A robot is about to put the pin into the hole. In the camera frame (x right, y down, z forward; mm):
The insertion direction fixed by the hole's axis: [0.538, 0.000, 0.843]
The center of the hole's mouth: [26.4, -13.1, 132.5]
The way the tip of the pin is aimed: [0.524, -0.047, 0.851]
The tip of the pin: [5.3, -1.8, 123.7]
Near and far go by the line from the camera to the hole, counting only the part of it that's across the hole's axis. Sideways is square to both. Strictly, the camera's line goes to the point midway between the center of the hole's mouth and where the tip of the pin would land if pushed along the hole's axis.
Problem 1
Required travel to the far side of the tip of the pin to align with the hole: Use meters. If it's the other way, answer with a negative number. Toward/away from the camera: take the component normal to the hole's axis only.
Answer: -0.0114
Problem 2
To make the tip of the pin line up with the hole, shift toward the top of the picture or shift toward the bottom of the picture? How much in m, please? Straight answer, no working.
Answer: up, 0.0129 m
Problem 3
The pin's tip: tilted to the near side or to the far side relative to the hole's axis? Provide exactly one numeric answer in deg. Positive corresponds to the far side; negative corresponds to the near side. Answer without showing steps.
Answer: 1
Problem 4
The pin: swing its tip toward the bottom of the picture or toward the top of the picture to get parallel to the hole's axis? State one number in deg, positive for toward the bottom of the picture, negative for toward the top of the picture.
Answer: 3
